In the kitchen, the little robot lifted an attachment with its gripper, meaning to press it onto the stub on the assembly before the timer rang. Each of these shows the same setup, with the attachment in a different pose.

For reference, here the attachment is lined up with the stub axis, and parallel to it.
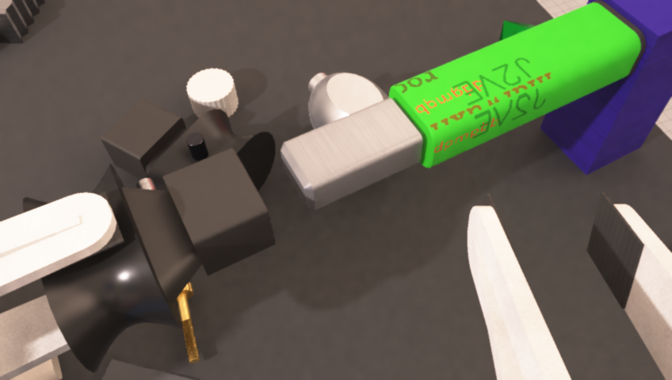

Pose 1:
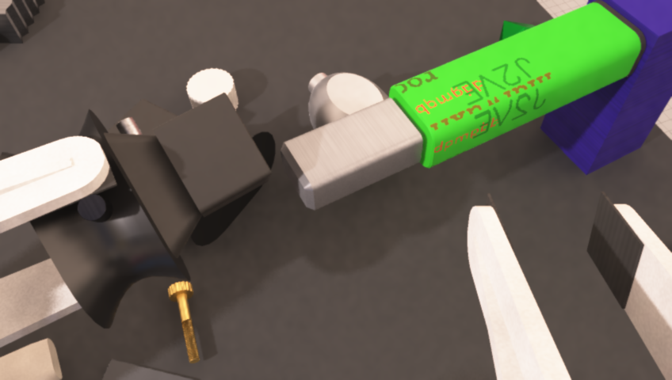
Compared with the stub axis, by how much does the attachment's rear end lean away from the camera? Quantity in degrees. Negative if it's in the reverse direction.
2
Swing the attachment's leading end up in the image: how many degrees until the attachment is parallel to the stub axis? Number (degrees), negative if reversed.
-6
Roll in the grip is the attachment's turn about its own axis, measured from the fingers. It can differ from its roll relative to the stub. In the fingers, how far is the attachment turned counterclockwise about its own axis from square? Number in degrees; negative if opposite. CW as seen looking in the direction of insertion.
-31
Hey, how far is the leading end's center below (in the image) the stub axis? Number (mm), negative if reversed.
-17.2
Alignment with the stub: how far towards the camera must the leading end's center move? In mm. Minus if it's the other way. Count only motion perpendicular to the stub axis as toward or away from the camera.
-5.5
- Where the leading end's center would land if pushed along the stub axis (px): (274, 127)

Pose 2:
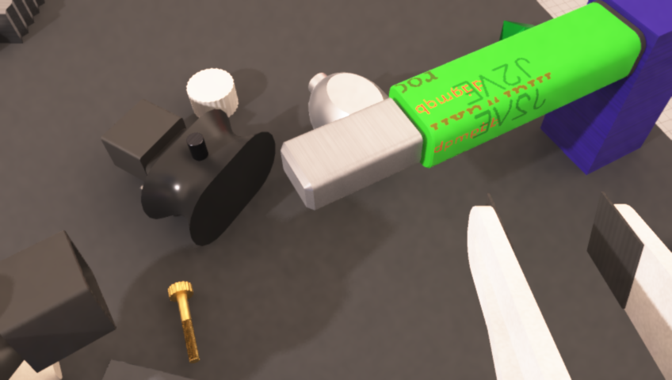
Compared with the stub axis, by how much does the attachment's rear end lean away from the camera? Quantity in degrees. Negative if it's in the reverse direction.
-4
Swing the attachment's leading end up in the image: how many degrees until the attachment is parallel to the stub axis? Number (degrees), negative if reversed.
-4
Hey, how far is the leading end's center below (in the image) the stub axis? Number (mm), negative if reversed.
2.7
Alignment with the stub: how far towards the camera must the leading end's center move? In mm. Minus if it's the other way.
-0.4
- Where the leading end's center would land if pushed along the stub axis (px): (297, 186)

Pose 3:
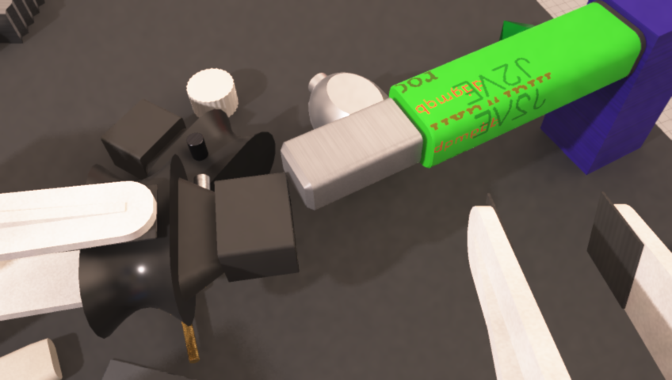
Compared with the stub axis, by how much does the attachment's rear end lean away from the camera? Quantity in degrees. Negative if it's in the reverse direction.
11
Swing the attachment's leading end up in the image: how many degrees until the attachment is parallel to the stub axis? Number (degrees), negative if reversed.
17
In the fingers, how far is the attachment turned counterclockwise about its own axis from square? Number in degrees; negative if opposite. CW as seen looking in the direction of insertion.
0
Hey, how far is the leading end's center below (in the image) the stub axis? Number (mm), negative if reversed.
12.9
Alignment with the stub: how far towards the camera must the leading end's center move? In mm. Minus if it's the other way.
5.0
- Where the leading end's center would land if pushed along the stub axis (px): (307, 215)

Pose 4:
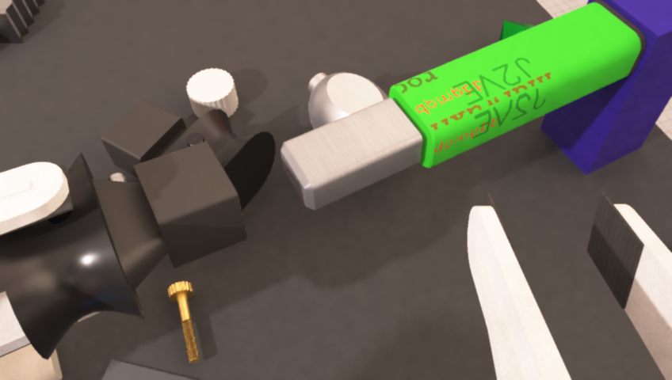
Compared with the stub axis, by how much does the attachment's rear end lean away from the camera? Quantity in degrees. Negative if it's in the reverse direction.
-4
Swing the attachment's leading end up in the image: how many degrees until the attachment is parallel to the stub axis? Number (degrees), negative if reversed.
3
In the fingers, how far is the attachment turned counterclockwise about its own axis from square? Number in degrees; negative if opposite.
0
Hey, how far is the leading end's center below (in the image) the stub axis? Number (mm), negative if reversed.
-5.3
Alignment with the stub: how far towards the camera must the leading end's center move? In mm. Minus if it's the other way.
-1.5
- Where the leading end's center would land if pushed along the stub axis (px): (287, 163)

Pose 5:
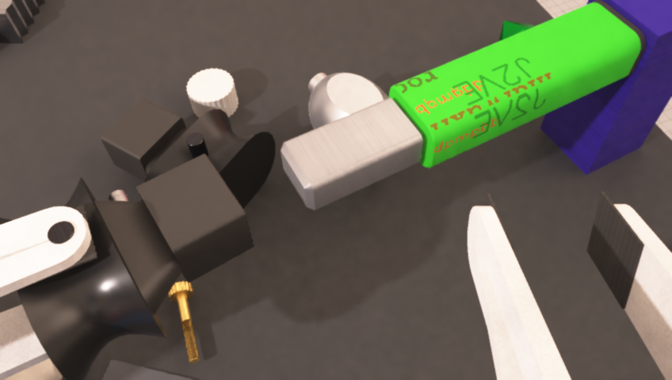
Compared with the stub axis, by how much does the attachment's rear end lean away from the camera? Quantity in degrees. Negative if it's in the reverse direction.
-4
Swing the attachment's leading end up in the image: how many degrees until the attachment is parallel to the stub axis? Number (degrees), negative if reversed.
-4
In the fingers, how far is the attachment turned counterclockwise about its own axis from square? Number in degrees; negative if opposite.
0
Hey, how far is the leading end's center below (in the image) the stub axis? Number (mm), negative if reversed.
-1.9
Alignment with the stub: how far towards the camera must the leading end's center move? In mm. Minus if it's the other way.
2.5
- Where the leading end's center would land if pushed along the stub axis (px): (289, 174)

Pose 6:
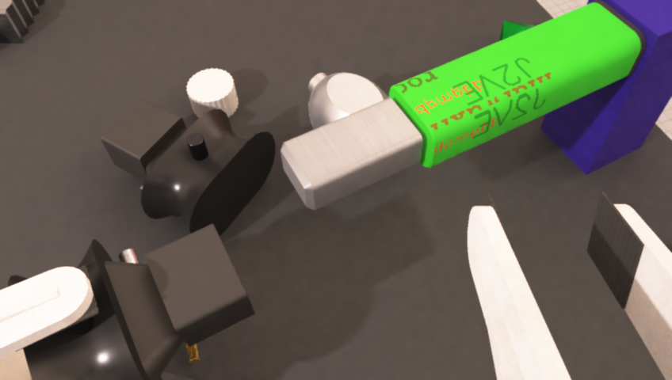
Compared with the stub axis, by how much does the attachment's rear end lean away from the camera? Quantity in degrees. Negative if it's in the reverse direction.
1
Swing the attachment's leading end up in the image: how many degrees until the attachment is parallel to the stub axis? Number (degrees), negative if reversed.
-1
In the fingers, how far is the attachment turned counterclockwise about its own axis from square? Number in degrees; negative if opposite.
-15
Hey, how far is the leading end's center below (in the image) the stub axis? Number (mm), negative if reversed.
18.8
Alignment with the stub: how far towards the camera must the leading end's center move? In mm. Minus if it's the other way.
10.8
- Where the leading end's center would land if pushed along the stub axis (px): (311, 232)
